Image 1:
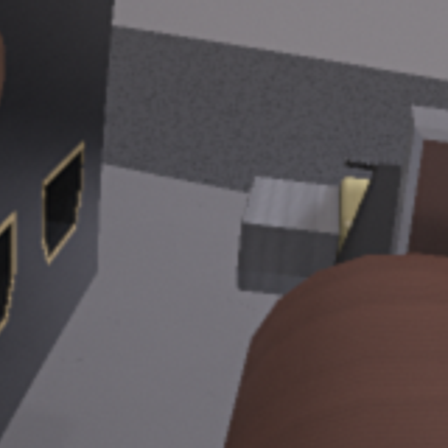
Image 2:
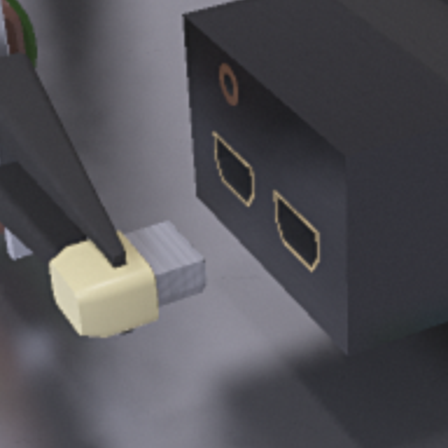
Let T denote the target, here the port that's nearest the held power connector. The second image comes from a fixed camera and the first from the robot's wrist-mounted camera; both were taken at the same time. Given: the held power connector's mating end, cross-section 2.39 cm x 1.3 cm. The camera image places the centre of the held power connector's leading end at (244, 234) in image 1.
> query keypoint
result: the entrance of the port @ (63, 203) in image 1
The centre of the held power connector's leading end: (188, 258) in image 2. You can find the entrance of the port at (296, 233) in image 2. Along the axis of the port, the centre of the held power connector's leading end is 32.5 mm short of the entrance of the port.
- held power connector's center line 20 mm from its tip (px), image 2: (124, 279)
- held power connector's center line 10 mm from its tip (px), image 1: (303, 241)
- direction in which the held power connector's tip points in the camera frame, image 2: [0.89, -0.31, 0.34]
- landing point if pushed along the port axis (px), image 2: (290, 226)
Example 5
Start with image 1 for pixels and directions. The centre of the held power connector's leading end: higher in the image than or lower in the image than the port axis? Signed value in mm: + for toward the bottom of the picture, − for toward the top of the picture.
1.2
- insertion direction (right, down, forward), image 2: [0.89, -0.30, 0.34]
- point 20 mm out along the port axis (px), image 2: (234, 253)
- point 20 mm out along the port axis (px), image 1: (174, 218)
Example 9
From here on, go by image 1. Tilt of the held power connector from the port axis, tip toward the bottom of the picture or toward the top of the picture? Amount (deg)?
0 degrees
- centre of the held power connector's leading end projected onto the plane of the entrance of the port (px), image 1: (56, 209)
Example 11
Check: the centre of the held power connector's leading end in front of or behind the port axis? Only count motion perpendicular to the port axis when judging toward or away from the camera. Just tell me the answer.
in front
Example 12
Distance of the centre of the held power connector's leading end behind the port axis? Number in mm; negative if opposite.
-3.9
